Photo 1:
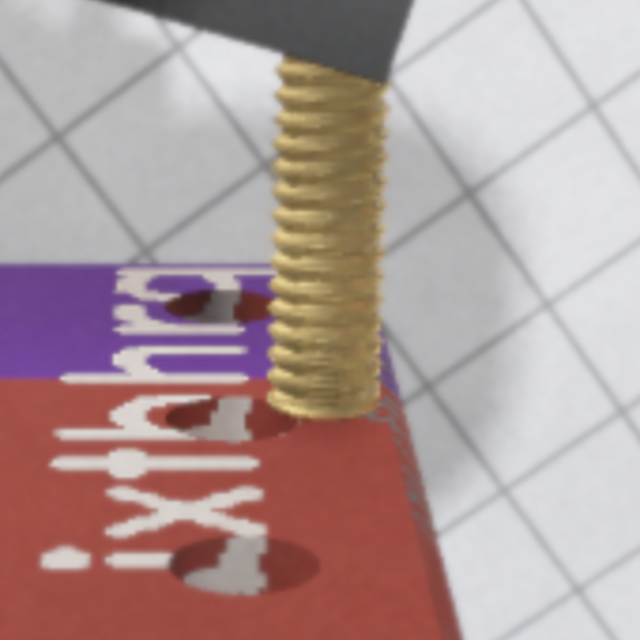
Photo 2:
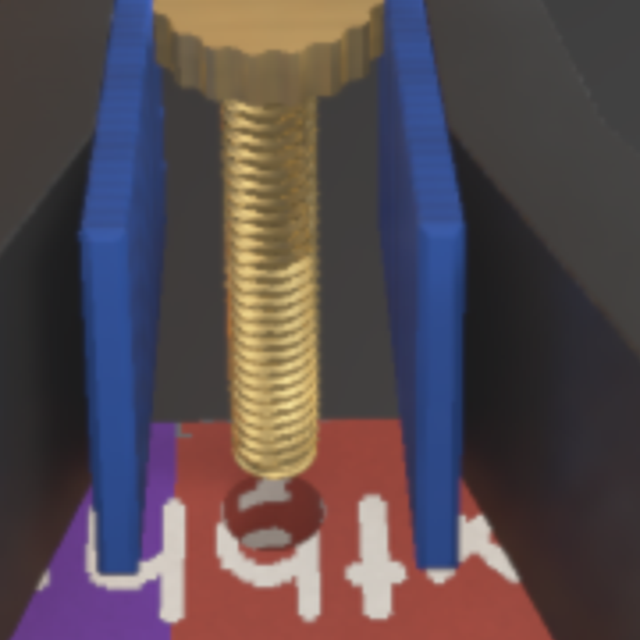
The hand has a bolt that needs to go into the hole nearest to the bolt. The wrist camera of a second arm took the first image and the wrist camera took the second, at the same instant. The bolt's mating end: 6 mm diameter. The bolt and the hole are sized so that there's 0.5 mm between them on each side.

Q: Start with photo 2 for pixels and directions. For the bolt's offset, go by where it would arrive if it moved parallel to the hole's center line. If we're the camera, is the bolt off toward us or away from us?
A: away from us
